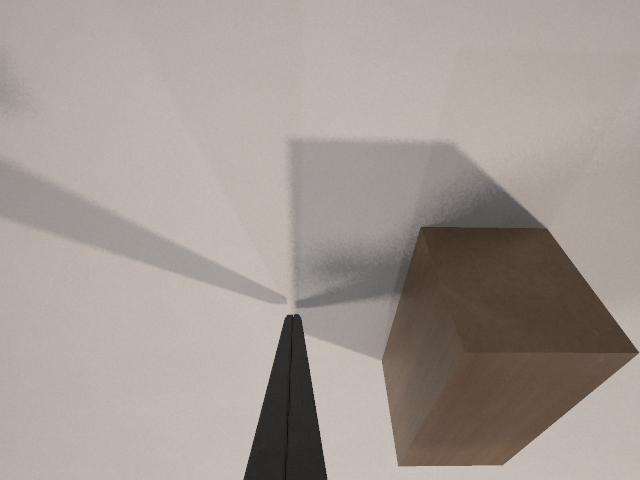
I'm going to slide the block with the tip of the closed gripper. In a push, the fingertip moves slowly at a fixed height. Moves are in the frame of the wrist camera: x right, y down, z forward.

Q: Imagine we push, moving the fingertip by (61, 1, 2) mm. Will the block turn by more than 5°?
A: No.

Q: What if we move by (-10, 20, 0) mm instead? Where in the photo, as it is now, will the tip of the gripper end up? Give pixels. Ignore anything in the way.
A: (266, 368)

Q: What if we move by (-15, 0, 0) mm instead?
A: (254, 317)
